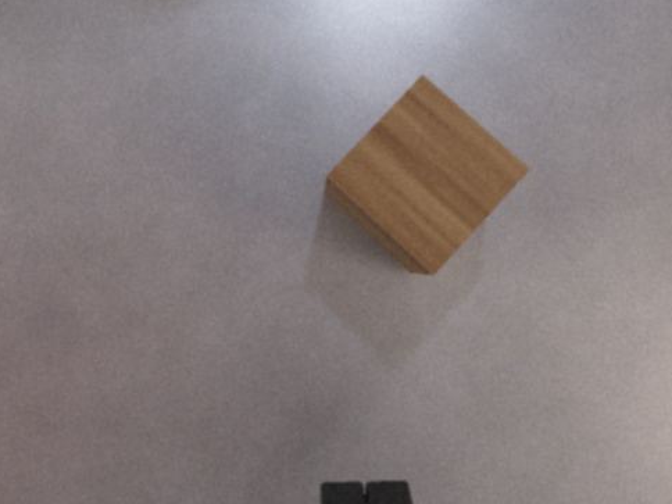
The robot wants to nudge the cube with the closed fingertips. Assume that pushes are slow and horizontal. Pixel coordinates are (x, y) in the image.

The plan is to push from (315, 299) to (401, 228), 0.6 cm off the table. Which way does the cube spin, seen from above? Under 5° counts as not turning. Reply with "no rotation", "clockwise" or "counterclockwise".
counterclockwise

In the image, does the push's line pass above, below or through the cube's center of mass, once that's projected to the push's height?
Below it
